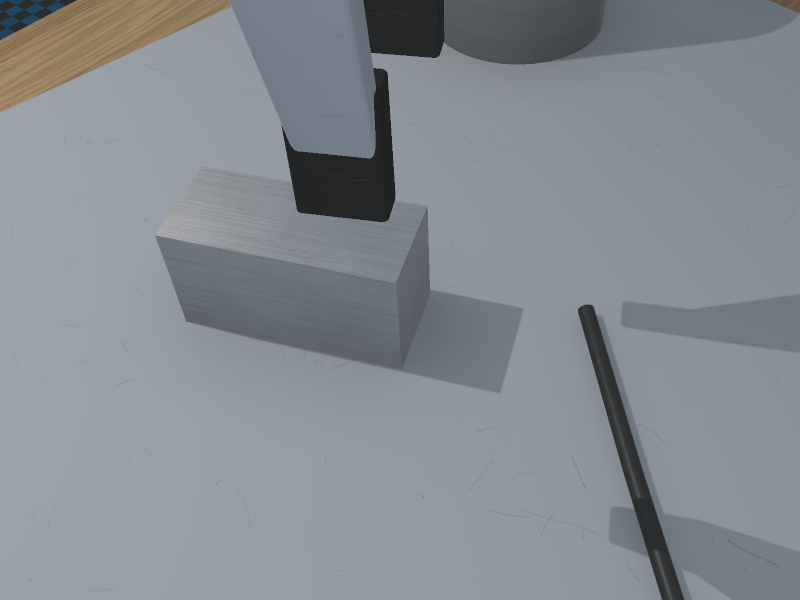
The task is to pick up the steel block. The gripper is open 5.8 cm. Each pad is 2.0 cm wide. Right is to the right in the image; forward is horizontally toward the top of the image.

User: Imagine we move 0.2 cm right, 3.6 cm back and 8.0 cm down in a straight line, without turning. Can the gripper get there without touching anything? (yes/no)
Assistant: no
